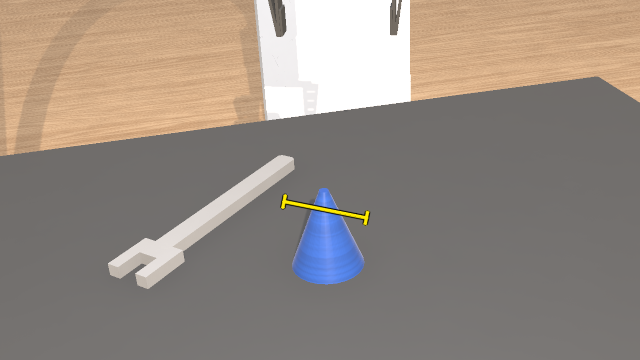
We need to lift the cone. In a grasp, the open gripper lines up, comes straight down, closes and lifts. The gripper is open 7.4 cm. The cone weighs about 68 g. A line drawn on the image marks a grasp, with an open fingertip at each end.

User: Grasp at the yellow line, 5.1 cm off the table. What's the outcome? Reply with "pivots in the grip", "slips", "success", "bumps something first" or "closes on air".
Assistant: success
